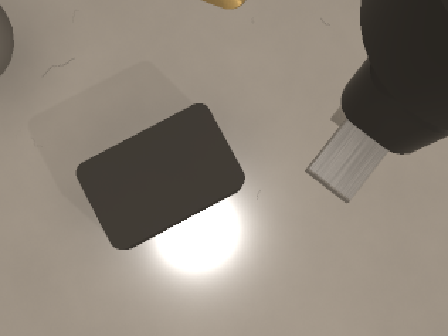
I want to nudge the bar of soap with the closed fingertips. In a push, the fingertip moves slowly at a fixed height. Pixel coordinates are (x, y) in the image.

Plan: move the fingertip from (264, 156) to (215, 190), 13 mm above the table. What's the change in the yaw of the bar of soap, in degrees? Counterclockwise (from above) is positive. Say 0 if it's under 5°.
-14
